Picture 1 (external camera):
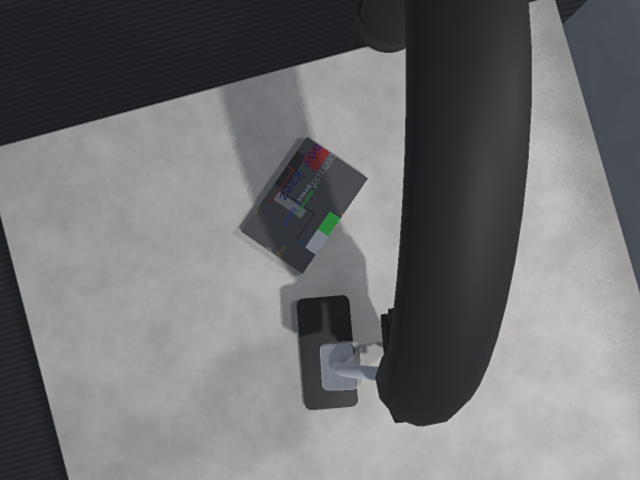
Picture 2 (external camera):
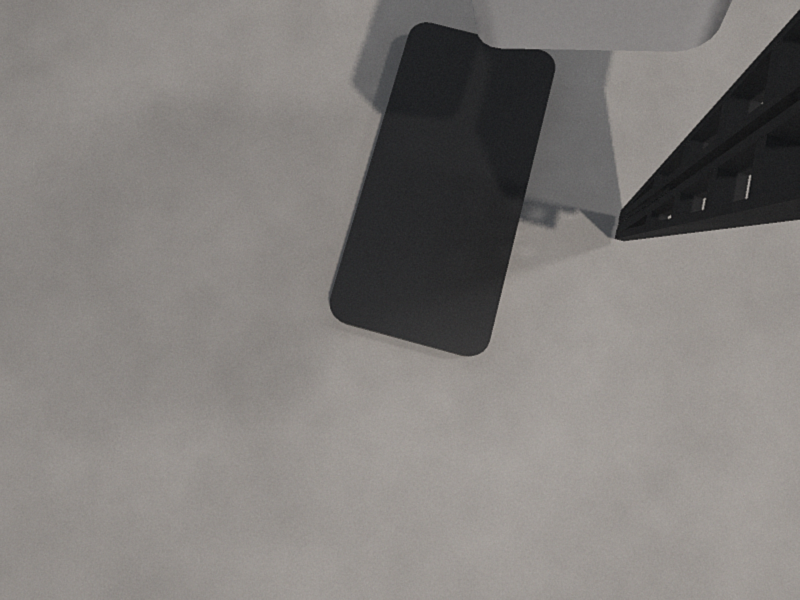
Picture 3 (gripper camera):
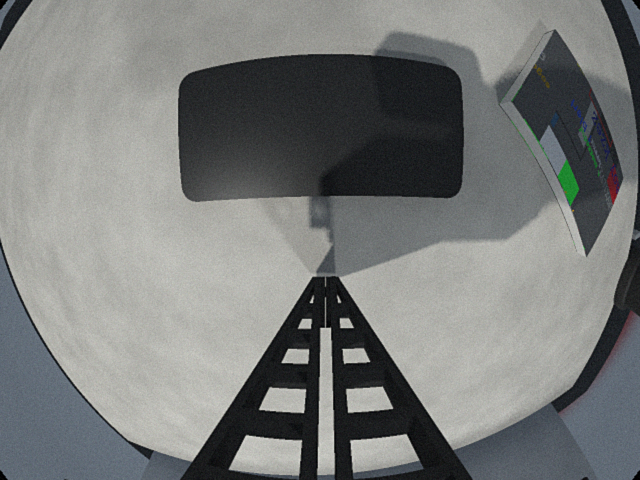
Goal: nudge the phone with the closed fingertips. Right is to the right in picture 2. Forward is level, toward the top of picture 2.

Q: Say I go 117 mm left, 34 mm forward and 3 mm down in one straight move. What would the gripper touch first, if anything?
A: The phone
